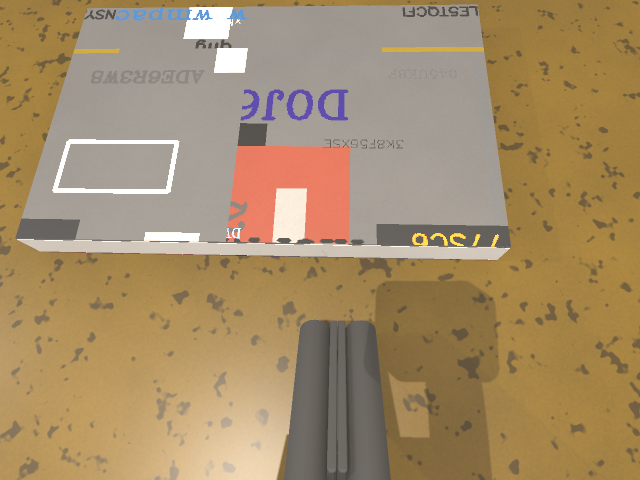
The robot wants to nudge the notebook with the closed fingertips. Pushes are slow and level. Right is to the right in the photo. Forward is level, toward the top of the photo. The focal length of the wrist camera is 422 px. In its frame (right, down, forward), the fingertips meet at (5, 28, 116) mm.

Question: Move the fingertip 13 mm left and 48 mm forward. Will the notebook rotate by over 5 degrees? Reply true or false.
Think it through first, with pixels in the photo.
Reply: The push goes from (337, 341) to (294, 187).
In the photo, it goes mostly up.
The center of mass is at (271, 121).
The push's line passes through the center of mass.
Pushing up, through the center of mass, slides it with almost no turn.
Answer: false

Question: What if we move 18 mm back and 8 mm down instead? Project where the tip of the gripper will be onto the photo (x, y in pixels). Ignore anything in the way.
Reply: (338, 411)
